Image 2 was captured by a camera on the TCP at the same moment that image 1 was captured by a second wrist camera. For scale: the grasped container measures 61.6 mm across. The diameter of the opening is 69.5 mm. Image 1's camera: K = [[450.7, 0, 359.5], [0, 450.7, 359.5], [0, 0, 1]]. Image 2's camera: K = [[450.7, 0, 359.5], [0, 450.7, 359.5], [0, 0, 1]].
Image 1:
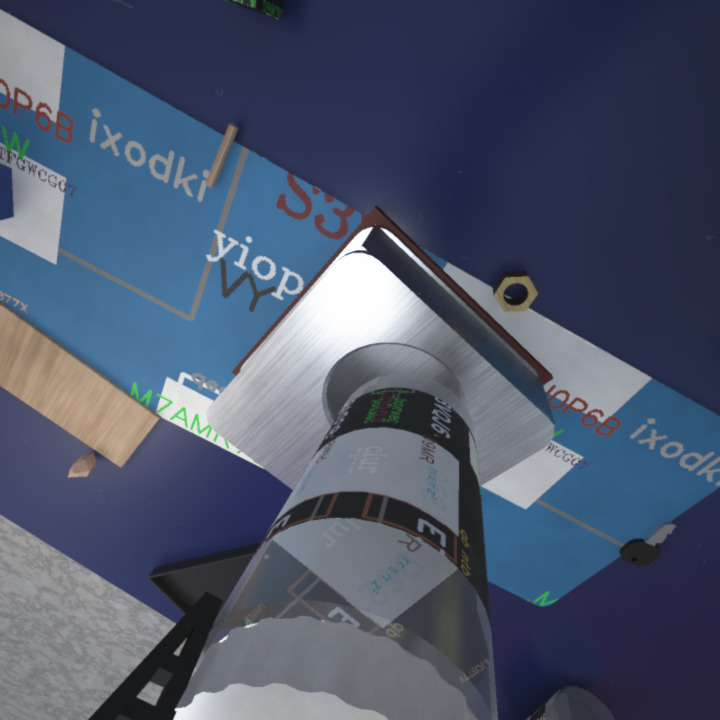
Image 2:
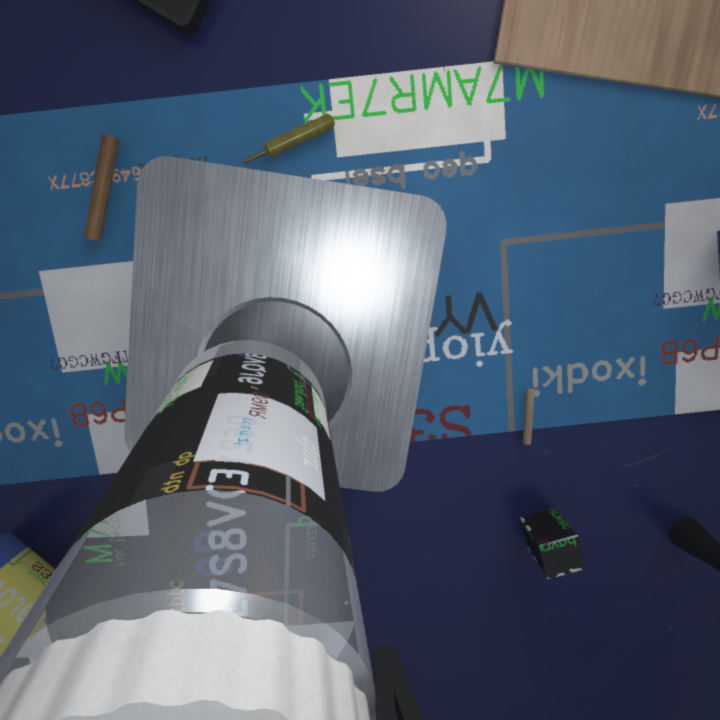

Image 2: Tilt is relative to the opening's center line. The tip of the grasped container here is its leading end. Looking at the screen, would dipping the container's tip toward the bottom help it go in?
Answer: Yes
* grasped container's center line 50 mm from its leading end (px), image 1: [389, 503]
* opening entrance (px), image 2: [274, 375]
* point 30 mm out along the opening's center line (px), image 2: [261, 392]
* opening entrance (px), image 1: [392, 406]
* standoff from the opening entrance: 27.5 mm
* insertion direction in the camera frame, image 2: [-0.01, -0.18, 0.98]
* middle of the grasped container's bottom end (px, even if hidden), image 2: [250, 410]
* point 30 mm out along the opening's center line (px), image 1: [384, 445]

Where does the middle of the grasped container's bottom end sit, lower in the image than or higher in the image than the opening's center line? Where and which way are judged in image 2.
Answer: lower
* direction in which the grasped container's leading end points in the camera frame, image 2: [-0.15, -0.33, 0.93]
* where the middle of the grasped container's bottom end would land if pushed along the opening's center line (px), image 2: [263, 393]
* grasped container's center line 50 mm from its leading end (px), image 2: [236, 479]
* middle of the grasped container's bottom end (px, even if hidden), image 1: [405, 436]
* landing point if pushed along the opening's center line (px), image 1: [410, 401]

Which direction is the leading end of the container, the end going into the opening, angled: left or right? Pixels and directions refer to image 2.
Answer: left
